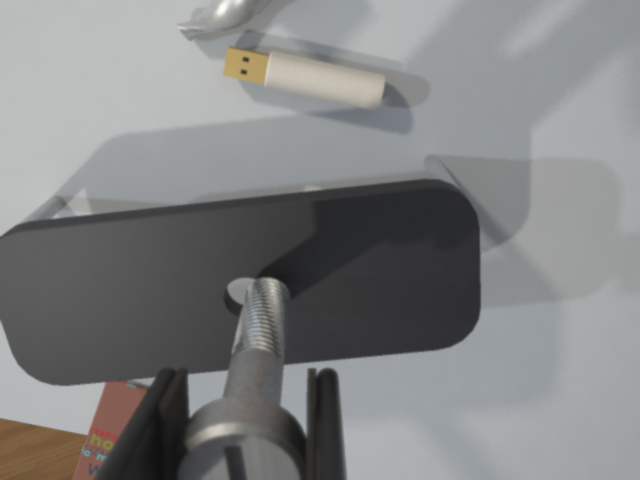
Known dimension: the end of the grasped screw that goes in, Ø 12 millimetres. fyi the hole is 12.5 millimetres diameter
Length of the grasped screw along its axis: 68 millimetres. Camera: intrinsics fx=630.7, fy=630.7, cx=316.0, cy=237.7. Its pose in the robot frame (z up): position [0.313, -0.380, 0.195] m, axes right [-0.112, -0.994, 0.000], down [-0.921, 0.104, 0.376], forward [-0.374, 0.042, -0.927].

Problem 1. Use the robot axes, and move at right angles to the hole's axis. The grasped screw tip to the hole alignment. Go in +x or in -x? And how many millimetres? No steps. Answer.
1.8 mm -x
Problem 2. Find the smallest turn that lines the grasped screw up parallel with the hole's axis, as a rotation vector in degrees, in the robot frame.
[0, 0, 0]
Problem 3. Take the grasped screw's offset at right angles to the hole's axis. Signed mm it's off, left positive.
-5.6 mm
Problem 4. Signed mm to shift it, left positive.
5.6 mm
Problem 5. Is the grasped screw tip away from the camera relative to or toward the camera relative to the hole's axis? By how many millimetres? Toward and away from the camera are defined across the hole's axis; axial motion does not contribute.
3.7 mm toward
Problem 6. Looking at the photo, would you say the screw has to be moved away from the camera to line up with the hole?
Yes
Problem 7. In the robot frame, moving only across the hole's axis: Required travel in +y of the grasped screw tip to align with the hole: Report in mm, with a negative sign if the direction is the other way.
+6.4
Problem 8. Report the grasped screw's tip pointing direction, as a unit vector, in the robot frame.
[0.00, 0.00, -1.00]
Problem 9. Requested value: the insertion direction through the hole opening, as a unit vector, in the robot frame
[0.00, 0.00, -1.00]
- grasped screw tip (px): (267, 296)
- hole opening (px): (246, 298)
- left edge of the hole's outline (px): (223, 294)
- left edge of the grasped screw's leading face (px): (246, 292)
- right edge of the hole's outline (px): (268, 302)
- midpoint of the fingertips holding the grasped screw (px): (248, 419)
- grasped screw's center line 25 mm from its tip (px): (260, 346)
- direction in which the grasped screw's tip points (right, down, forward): [0.00, -0.38, 0.93]
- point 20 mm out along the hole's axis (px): (237, 336)
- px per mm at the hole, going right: 3.7
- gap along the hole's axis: 3.7 mm
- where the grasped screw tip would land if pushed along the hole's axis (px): (268, 290)
